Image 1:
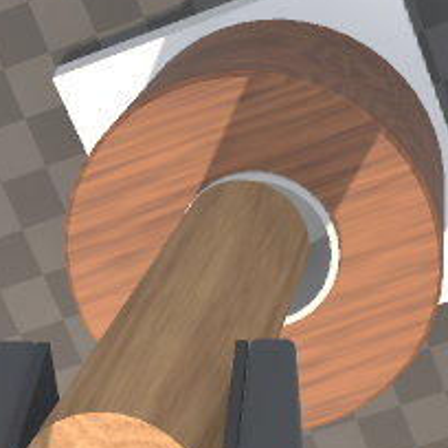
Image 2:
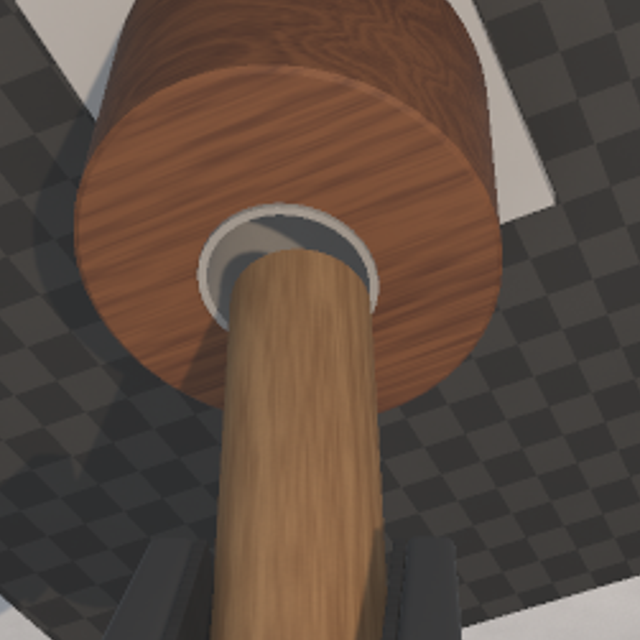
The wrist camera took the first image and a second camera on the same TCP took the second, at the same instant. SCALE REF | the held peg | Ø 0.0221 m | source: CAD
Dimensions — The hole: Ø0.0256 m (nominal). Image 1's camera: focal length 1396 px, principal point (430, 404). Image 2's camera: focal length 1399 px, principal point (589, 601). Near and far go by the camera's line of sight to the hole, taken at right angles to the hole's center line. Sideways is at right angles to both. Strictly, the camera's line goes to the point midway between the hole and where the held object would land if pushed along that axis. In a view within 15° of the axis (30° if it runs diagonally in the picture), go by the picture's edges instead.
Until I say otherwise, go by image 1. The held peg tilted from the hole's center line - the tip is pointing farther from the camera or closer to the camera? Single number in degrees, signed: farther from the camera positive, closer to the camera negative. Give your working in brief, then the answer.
If it were straight, the held peg would be seen about 20° from end-on
It's seen about 22° from end-on
Its tail end leans 22 - 20 = 2° farther from the camera, so its tip points closer to the camera
Answer: -2
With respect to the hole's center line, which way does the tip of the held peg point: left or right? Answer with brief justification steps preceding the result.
Tip at (245, 242)
50 mm back along its center line: (183, 361)
If it were straight, that would be at (197, 358)
The difference has a component of 12.3 px left
At about 7.32 px/mm, that's 12.3 / 7.32 = 1.7 mm
Its tail end leans asin(1.7 / 50) = 2° that way, so its tip points right
Answer: Right
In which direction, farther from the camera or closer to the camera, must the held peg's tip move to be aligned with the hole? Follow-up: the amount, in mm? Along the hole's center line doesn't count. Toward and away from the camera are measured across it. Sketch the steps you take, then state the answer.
Image 1: tip at (245, 242), hole at (257, 252)
Image 2: tip at (301, 308), hole at (289, 284)
Let g be the gap along the axis, d the offset away from image 1's camera, and s the offset to the right in image 1
s ≈ -2.6 mm
In image 1 it looks -0.8 mm out along the axis: 0.35 g + 0.94 d + 0.01 s = -0.8
In image 2 it looks 3.5 mm out along the axis: 0.58 g - 0.8 d - 0.16 s = 3.5
Solving: g = 2.8 mm, d = -1.9 mm
Answer: Farther, 1.9 mm
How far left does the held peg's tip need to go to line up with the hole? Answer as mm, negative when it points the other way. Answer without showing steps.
-2.6
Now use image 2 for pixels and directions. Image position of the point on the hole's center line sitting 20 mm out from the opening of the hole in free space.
(282, 363)
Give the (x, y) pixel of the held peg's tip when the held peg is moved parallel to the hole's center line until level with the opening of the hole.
(302, 298)
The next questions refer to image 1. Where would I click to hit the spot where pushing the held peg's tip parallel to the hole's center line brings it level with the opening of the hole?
(247, 237)
